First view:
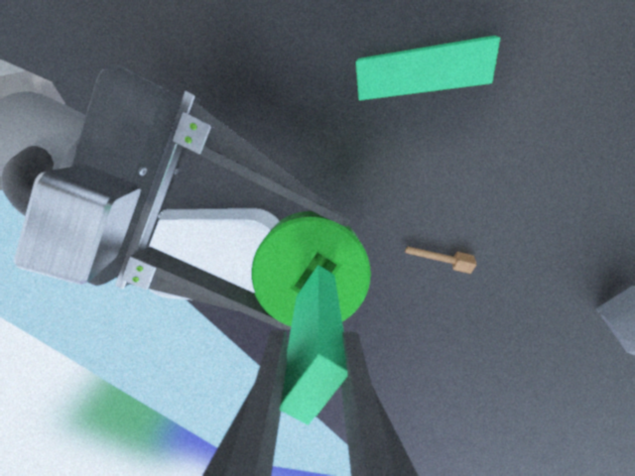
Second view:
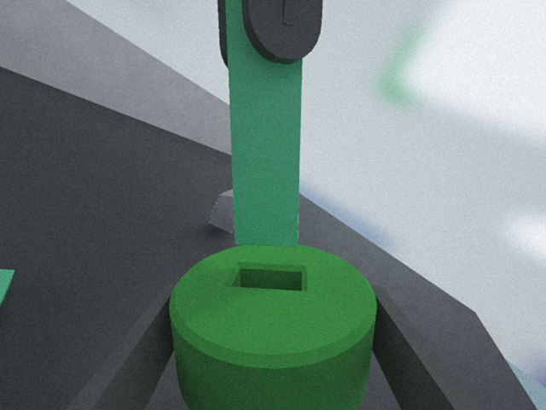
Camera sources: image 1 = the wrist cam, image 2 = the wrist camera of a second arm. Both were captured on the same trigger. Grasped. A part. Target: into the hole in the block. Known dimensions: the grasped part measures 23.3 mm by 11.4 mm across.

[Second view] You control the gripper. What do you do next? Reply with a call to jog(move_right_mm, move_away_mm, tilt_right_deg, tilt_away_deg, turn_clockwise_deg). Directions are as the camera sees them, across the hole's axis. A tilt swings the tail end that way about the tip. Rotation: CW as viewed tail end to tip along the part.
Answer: jog(0.0, 0.0, 0, 0, 0)
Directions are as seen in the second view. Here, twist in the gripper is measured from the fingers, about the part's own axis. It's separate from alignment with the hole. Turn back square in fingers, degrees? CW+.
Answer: -32°
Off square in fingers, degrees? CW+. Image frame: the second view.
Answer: +32°
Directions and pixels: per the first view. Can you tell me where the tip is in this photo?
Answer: (315, 285)
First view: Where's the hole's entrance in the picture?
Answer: (315, 276)
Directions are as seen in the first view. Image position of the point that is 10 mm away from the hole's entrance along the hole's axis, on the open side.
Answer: (315, 282)
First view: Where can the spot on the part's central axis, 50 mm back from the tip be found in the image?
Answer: (314, 333)
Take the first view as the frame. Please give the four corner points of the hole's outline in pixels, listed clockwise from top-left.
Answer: (317, 252), (337, 265), (314, 299), (293, 287)
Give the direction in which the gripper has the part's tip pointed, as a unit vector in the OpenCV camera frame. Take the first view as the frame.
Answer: [0.00, -0.23, 0.97]
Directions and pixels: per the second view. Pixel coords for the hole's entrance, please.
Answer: (268, 275)
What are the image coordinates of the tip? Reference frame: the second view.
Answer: (267, 240)
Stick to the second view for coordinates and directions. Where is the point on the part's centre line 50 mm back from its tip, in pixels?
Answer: (267, 103)
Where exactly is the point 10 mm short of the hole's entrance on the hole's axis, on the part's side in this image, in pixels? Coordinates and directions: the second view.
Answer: (268, 252)
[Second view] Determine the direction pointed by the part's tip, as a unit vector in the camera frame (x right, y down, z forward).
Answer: [0.00, 0.97, 0.24]
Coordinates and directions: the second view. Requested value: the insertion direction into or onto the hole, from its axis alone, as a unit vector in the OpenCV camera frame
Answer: [0.00, 0.97, 0.24]
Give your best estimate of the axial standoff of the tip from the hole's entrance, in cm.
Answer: 1.5 cm
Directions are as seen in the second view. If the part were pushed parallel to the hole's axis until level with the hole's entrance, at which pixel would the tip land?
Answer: (268, 275)
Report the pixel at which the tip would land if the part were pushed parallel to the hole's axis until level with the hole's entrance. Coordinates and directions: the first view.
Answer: (315, 276)
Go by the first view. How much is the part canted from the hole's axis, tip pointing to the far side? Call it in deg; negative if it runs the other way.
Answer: 0
